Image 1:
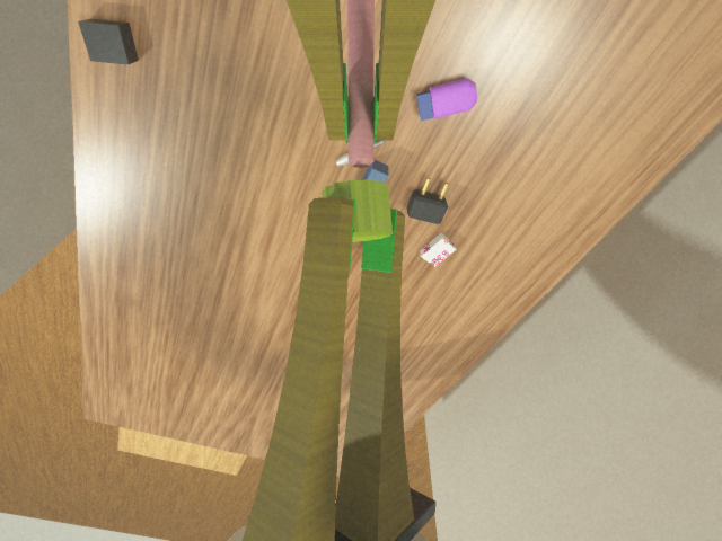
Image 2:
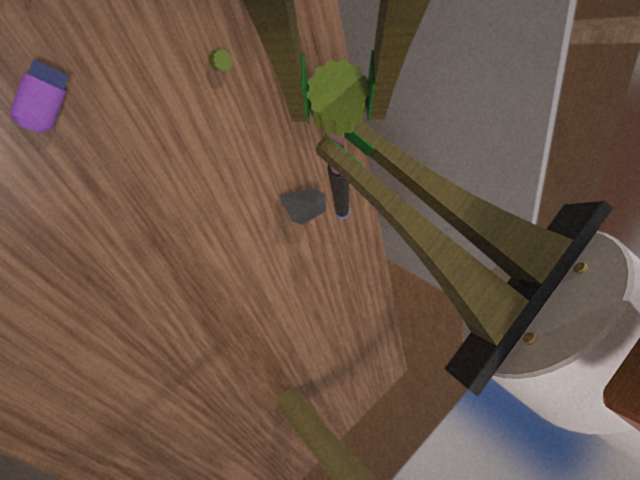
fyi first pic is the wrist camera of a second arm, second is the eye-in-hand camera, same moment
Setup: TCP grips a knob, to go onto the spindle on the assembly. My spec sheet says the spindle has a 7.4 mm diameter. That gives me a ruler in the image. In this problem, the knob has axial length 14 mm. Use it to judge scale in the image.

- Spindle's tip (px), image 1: (361, 165)
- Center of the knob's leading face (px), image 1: (355, 189)
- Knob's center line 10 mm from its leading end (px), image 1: (357, 224)
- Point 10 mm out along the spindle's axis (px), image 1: (361, 201)
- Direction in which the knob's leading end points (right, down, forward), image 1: [-0.08, -1.00, 0.06]
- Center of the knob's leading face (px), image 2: (337, 108)
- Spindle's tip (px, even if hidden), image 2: (333, 119)
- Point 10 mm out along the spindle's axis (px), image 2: (331, 105)
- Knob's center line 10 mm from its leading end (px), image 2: (337, 95)
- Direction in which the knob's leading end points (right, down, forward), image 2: [0.06, 0.01, 1.00]
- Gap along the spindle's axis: 6.8 mm
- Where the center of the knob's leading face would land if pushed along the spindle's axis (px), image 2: (338, 118)
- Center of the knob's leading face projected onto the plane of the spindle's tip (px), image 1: (355, 165)
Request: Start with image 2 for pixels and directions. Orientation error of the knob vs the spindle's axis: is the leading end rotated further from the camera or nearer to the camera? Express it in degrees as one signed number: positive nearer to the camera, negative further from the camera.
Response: -7
